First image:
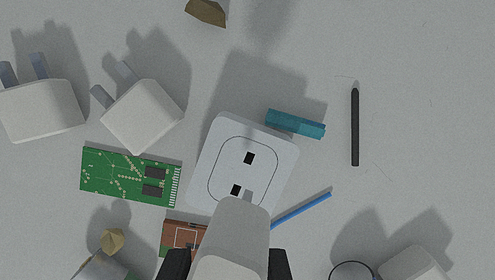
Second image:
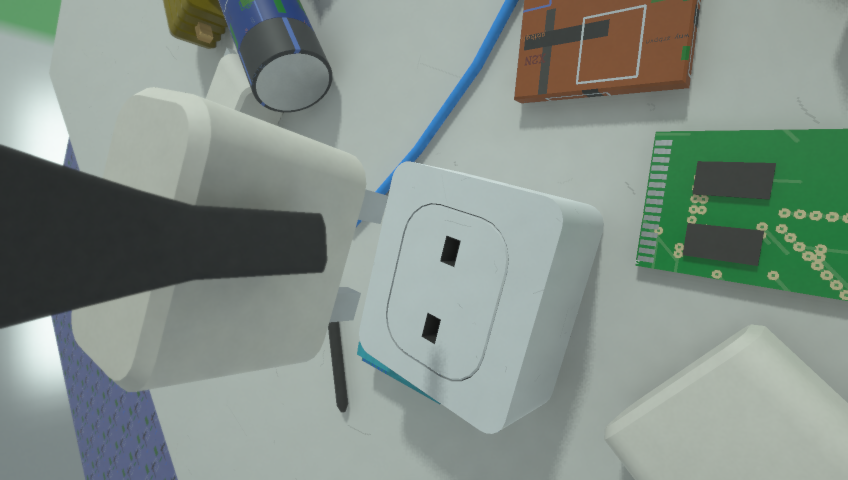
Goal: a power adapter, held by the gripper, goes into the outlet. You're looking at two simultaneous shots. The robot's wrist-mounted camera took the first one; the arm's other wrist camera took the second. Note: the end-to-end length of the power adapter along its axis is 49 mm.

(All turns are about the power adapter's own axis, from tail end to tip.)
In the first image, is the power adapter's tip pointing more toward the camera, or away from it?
Away
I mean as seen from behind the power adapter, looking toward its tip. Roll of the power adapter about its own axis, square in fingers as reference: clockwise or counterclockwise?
Clockwise
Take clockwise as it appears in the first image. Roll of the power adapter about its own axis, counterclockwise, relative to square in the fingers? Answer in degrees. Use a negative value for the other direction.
-20
